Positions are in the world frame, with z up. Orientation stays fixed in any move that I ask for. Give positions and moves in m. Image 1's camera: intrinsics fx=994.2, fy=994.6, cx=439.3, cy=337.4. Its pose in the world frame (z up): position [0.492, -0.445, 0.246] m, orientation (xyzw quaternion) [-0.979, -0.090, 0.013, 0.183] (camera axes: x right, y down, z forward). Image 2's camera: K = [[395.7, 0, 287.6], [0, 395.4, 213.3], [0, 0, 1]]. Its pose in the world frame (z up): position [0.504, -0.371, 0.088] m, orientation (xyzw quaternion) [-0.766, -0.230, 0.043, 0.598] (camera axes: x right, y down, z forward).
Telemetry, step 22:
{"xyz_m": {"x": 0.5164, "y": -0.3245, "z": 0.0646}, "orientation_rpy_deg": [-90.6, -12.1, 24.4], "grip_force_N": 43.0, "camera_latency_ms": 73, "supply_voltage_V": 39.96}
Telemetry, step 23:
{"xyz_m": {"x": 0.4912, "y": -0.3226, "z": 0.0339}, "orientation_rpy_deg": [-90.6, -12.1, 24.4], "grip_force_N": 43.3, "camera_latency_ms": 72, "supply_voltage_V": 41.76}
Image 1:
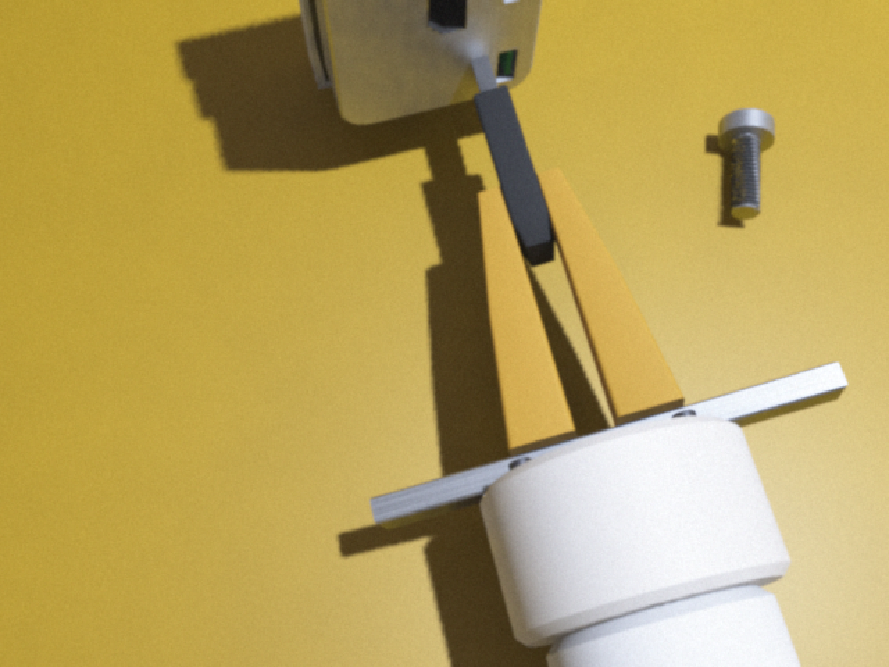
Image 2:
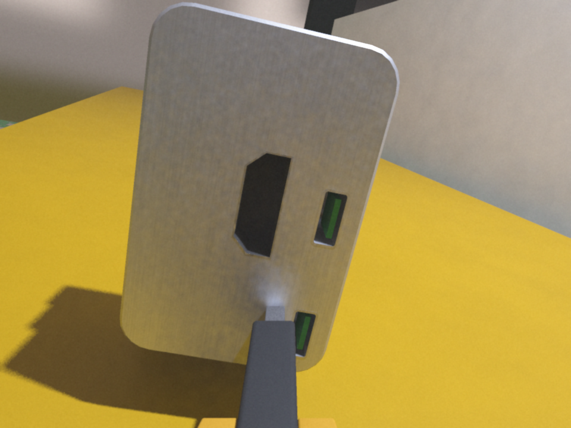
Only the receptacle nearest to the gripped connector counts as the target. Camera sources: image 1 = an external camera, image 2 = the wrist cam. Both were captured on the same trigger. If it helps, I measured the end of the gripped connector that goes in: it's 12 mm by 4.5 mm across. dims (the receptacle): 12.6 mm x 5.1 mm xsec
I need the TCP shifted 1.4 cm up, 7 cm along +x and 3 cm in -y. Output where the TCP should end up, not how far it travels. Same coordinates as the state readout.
{"x": 0.5612, "y": -0.3526, "z": 0.0479}
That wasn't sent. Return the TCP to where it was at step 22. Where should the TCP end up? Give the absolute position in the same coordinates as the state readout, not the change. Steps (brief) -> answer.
Now at {"x": 0.4912, "y": -0.3226, "z": 0.0339}
Move by {"x": 0.0252, "y": -0.0019, "z": 0.0307}
x: 0.4912 + 0.0252 = 0.5164
y: -0.3226 - 0.0019 = -0.3245
z: 0.0339 + 0.0307 = 0.0646
=> {"x": 0.5164, "y": -0.3245, "z": 0.0646}
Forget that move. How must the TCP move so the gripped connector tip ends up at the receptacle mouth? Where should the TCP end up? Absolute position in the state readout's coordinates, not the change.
{"x": 0.4970, "y": -0.3194, "z": 0.0328}
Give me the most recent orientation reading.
[-90.6, -12.1, 24.4]
